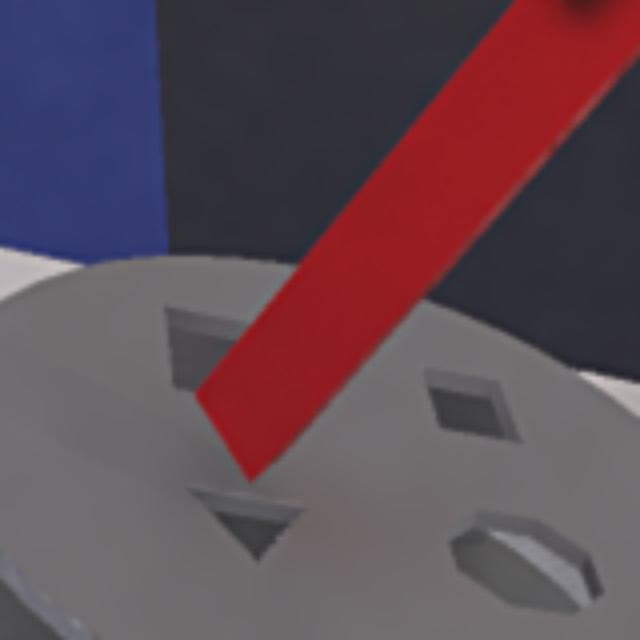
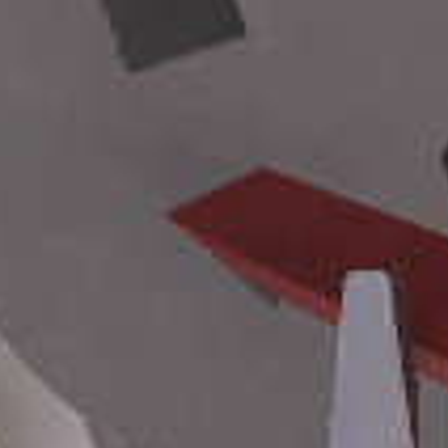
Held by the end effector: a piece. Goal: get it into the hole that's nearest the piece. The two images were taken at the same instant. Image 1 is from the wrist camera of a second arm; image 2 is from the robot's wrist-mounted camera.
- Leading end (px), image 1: (242, 444)
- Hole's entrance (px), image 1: (251, 516)
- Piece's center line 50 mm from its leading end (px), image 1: (500, 146)
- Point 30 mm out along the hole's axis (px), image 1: (307, 313)
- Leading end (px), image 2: (224, 220)
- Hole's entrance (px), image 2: (255, 246)
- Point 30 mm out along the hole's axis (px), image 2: (249, 327)
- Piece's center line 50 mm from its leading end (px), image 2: (379, 294)
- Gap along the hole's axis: 6.3 mm
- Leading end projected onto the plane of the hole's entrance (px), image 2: (226, 205)
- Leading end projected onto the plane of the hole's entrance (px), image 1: (232, 483)

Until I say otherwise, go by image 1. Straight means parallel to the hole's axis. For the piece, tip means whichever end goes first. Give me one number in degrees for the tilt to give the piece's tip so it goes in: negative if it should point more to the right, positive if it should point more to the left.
-24°

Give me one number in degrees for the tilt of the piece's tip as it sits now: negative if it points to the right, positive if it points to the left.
+24°

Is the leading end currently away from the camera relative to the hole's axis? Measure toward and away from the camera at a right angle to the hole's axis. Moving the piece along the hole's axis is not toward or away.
Yes

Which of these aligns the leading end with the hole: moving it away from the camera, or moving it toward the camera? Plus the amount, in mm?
Toward, 6.7 mm

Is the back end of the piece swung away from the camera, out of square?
Yes

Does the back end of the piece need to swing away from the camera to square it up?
No

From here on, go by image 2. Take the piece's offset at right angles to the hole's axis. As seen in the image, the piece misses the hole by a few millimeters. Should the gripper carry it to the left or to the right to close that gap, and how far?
To the right, 4.9 mm

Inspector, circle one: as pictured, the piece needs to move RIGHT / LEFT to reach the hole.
Right
